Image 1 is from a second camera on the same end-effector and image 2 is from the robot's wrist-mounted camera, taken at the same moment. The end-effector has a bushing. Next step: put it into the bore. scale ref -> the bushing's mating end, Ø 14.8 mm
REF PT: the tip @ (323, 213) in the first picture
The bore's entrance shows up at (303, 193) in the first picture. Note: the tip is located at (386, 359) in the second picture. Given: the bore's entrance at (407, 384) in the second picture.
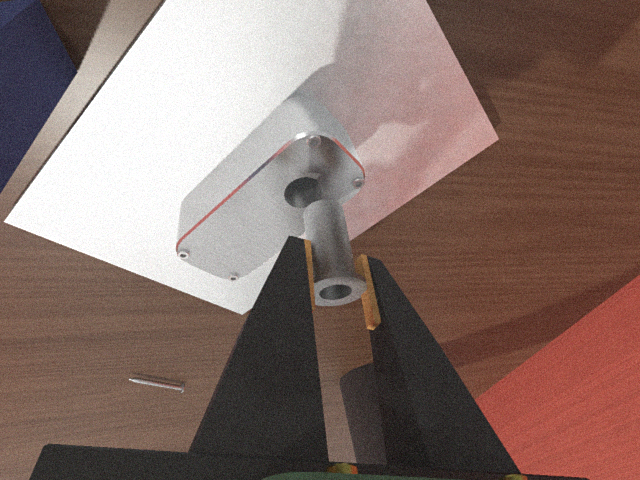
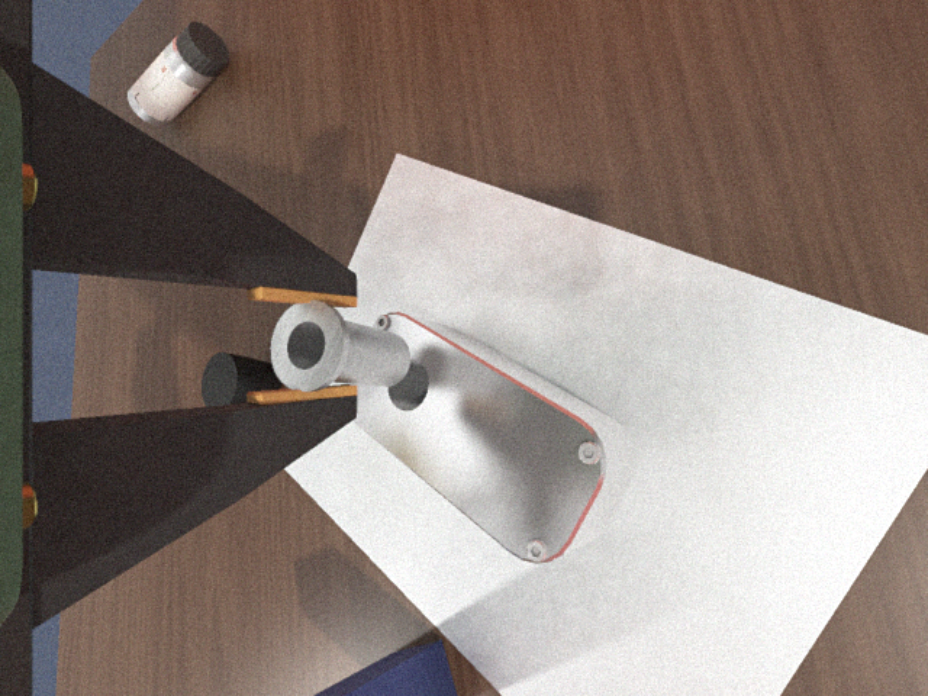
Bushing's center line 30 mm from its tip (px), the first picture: (334, 285)
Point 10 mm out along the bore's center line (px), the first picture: (308, 211)
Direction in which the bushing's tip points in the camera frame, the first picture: [-0.10, -0.81, 0.57]
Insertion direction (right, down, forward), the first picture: [-0.17, -0.72, 0.67]
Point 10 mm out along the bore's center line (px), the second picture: (384, 382)
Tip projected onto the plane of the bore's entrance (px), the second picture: (408, 363)
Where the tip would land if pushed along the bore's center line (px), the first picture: (318, 196)
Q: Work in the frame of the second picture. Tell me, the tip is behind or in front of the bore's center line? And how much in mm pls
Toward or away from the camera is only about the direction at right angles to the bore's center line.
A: Behind, 0.6 mm
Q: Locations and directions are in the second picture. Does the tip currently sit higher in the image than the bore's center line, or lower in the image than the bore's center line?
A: Higher
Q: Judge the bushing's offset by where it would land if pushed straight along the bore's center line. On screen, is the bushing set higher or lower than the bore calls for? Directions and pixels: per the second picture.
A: higher
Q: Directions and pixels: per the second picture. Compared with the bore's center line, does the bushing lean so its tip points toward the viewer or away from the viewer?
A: Away
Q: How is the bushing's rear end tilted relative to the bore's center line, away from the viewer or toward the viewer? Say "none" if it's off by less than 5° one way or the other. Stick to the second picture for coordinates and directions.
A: Toward
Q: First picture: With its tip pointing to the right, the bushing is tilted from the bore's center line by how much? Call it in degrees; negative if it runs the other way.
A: 5
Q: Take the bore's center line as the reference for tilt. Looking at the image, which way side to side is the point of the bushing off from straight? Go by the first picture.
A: Right
